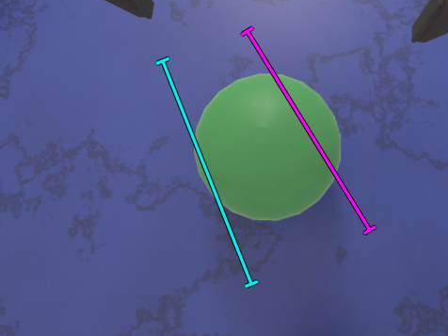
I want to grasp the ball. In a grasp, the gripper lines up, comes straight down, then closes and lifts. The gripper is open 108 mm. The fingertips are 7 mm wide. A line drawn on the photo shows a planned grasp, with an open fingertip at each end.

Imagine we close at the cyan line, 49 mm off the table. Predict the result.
It slips out as the fingers close.
